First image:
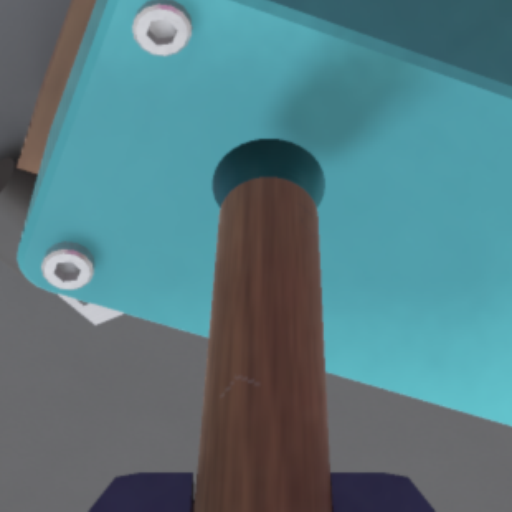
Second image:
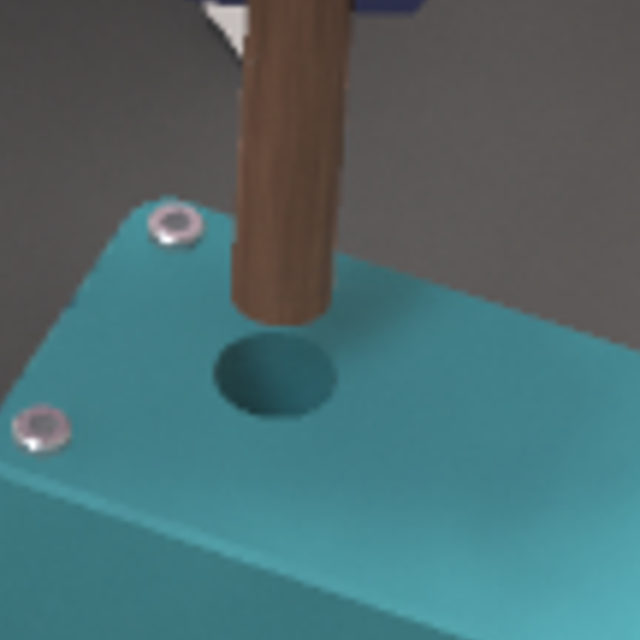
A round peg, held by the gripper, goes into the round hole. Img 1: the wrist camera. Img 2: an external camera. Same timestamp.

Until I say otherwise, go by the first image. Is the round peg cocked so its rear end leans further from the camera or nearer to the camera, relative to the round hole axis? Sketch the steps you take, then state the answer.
If it were straight, the round peg would be seen about 37° from end-on
It's seen about 33° from end-on
Its rear end leans 37 - 33 = 4° nearer to the camera, so its tip points further from the camera
Final answer: Nearer
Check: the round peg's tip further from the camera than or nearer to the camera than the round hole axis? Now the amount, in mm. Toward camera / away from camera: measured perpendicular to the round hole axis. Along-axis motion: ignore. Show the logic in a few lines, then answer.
The first image: tip at (268, 220), round hole at (268, 185)
The second image: tip at (281, 294), round hole at (275, 375)
Let g be the gap along the axis, d the offset away from the first image's camera, and s the offset to the right in the first image
s ≈ 0.0 mm
In the first image it looks 3.3 mm out along the axis: 0.58 g + 0.81 d = 3.3
In the second image it looks 7.5 mm out along the axis: 0.72 g - 0.7 d + 0.04 s = 7.5
Solving: g = 8.5 mm, d = -2.0 mm
Final answer: Nearer, 2.0 mm
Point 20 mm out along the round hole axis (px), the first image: (269, 317)
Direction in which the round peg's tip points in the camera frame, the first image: [0.02, -0.47, 0.88]
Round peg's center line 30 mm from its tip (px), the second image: (298, 31)
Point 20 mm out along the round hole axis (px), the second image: (289, 217)
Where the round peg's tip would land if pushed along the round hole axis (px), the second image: (275, 360)
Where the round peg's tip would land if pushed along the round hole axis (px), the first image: (268, 169)
